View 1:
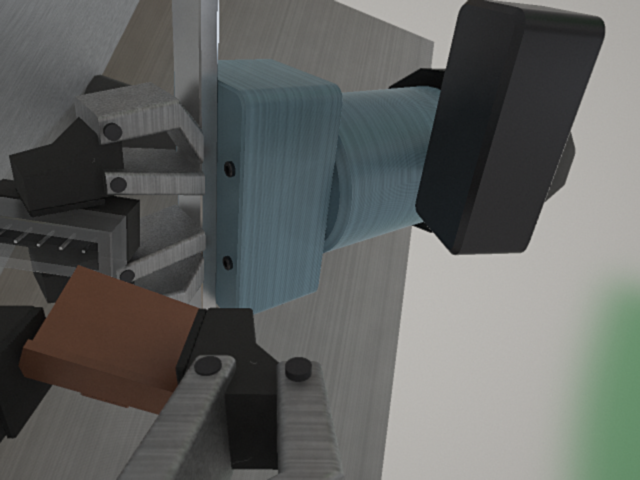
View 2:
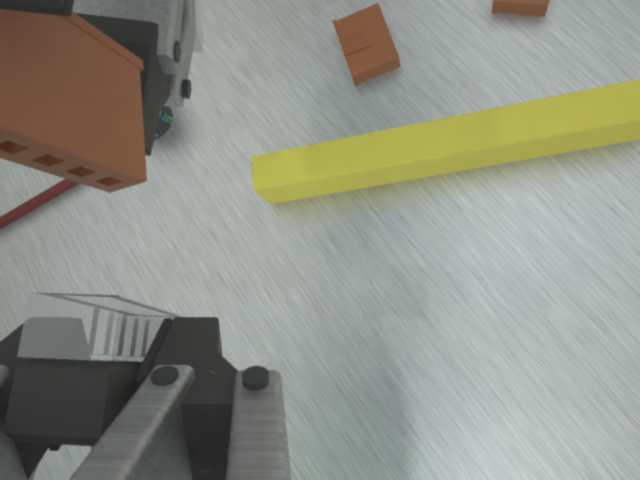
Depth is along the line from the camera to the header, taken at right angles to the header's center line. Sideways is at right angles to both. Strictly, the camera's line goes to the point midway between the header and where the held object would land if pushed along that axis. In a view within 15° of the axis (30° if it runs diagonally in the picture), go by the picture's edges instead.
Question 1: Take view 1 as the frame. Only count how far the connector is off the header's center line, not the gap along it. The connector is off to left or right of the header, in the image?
Right
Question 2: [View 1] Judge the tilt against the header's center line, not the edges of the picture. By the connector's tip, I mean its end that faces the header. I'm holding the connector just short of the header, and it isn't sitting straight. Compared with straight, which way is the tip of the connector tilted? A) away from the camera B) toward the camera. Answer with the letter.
B
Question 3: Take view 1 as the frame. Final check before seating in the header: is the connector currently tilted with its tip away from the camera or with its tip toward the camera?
It is tilted with its tip 7.4° toward the camera.
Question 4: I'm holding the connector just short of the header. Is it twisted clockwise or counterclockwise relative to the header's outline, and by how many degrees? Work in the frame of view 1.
Clockwise, 18.9 degrees.
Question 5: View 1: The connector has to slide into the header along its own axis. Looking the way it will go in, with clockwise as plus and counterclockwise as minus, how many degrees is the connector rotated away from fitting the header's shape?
+18.9°
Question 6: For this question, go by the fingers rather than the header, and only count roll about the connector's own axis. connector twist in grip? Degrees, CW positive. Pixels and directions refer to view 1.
+27.4°
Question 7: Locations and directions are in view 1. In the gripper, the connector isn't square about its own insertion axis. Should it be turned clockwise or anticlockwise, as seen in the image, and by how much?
anticlockwise, 27.4°
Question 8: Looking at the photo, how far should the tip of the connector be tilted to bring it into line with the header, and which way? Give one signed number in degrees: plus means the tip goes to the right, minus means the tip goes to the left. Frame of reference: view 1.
7.5°
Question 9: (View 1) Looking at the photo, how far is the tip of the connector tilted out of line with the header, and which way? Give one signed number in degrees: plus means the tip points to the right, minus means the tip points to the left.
-7.5°
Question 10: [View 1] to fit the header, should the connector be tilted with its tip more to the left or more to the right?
right
